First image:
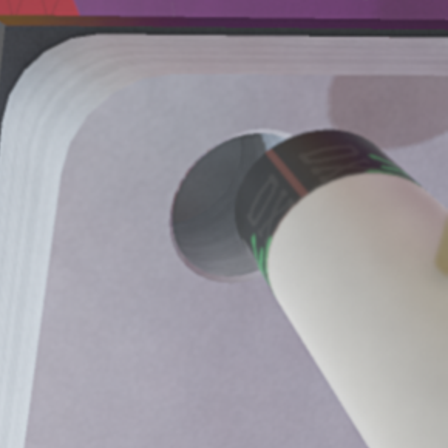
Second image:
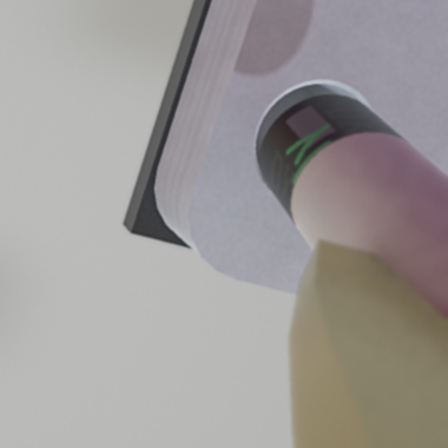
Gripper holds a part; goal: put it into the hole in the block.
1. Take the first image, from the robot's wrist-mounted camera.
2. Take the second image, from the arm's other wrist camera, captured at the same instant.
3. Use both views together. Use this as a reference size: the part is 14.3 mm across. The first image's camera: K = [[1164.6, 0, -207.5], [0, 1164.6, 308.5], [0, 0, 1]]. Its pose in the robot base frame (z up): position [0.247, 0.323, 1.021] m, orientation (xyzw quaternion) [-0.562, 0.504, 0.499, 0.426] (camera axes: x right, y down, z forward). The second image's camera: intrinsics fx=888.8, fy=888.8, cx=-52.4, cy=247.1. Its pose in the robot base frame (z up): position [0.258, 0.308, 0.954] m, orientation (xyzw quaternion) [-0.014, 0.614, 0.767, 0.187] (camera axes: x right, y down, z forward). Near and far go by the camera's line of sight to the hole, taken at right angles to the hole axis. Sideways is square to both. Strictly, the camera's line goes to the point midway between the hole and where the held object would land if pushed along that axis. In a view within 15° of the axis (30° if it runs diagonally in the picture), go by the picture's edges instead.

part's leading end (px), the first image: [314, 202]
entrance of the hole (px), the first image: [247, 208]
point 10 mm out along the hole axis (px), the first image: [298, 243]
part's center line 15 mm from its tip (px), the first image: [368, 267]
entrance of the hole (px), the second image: [315, 143]
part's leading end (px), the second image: [318, 149]
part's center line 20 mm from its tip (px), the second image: [387, 226]
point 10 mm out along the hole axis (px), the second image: [349, 155]
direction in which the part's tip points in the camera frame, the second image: [0.02, -0.48, 0.88]
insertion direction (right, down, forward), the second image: [-0.01, -0.26, 0.97]
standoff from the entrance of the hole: 11.3 mm
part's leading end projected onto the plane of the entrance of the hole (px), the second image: [283, 136]
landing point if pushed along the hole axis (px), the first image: [253, 165]
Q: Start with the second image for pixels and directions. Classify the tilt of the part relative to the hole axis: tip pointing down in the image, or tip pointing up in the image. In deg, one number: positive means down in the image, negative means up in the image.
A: -13.7
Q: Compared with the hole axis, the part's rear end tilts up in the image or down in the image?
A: down
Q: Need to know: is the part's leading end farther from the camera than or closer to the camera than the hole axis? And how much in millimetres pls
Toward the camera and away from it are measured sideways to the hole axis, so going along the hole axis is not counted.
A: 4.5 mm closer
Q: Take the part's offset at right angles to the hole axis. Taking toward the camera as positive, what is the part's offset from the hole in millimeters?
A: 4.5 mm
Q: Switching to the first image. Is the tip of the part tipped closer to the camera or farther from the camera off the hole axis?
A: farther
